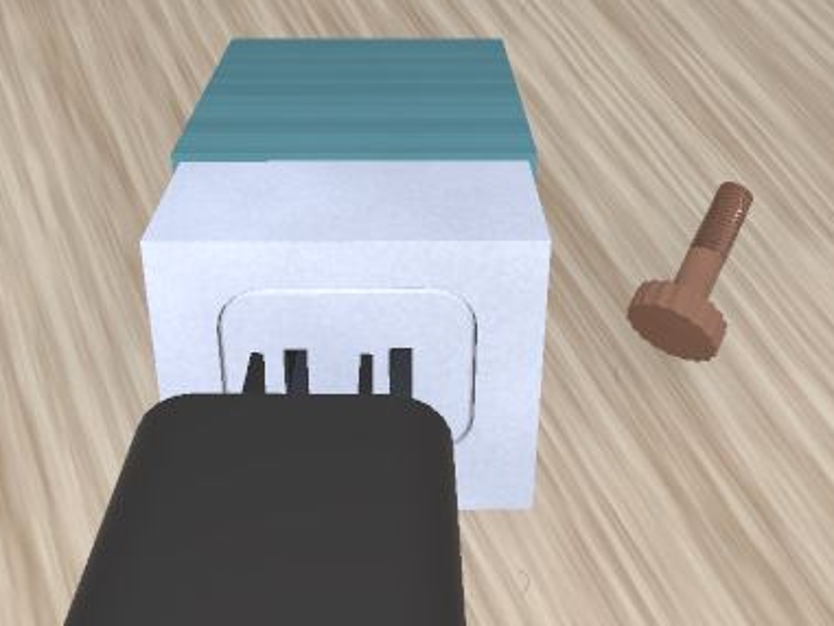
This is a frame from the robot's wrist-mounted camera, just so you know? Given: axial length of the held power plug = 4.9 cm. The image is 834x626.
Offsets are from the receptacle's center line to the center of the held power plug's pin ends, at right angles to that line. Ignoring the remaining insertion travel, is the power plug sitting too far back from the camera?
No.

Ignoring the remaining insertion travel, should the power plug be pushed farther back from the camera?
Yes.

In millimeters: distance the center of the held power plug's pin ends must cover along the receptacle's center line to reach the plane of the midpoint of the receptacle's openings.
2.5 mm

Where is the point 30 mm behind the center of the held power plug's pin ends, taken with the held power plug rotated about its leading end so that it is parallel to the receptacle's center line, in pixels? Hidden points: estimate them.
[282, 599]

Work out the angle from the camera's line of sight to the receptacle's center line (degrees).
39.5°

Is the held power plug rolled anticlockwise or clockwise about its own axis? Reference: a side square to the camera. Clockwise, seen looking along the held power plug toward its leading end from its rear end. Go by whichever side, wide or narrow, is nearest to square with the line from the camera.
anticlockwise

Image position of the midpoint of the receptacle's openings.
[348, 374]

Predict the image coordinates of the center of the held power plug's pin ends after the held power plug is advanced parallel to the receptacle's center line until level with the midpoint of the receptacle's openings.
[314, 359]

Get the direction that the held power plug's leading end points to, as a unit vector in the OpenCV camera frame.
[-0.02, -0.38, 0.93]

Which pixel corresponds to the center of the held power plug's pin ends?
[312, 373]

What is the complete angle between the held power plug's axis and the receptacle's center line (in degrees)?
0.0°
